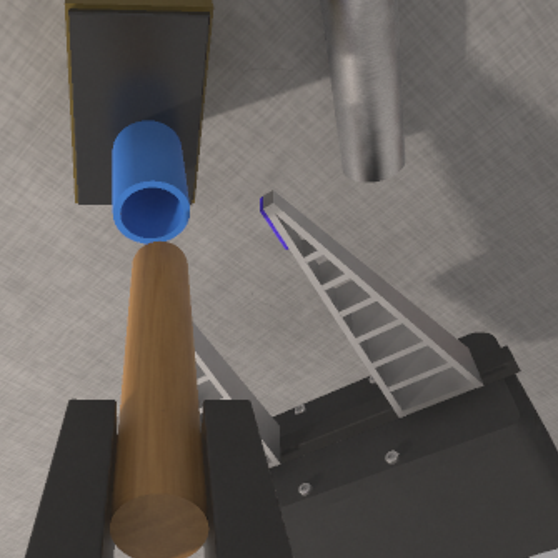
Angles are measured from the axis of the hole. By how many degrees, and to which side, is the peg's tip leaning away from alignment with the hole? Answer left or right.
2 degrees, right

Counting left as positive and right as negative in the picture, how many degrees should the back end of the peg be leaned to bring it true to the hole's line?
-2°

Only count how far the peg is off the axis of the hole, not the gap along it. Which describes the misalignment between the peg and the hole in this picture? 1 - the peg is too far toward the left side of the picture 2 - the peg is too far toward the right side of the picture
2

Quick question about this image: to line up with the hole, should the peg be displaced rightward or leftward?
It should be displaced leftward.

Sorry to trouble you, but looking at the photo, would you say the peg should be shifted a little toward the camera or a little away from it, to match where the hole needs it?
toward

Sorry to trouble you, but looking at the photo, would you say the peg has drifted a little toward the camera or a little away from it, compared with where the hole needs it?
away

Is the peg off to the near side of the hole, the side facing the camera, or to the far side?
far

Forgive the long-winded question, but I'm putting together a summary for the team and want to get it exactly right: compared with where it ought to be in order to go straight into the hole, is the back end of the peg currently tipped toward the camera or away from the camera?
Toward

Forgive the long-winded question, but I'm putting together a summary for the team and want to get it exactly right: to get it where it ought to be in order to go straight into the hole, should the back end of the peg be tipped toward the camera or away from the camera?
Away

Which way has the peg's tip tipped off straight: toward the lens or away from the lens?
Away from the lens, by 15°.
